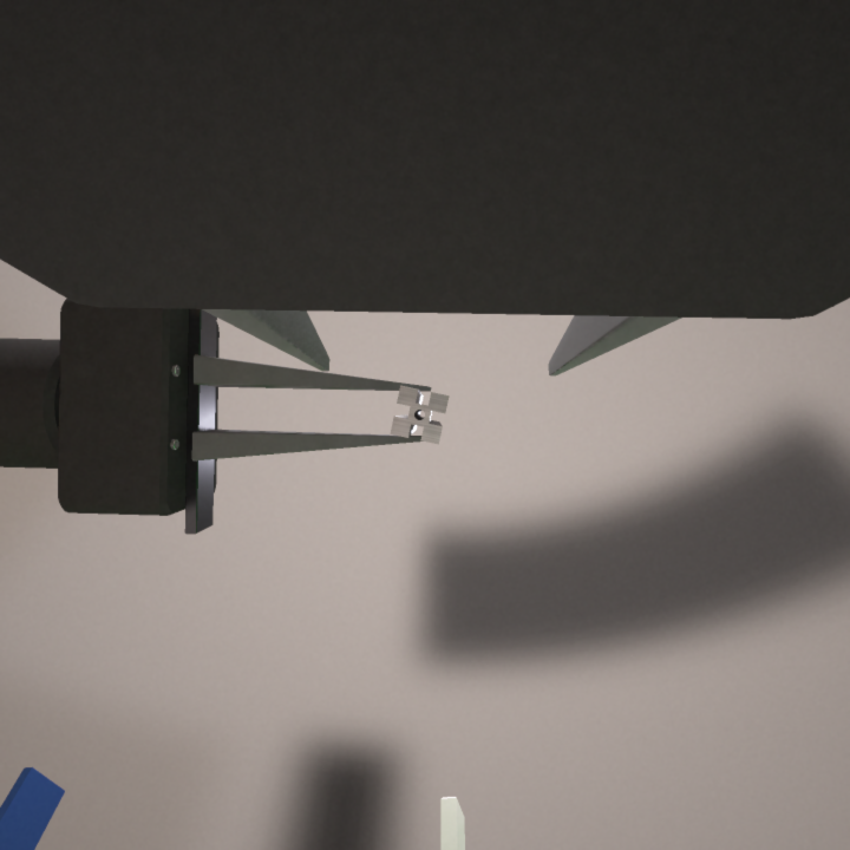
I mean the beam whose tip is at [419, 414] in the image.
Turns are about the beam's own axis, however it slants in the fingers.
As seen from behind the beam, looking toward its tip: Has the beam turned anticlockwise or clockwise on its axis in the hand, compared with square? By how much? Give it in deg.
Anticlockwise, 11 degrees
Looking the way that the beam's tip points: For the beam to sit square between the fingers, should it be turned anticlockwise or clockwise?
Clockwise
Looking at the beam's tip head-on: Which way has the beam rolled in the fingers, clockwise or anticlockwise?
Clockwise
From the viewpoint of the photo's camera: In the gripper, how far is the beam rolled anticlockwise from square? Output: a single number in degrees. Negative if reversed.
-11
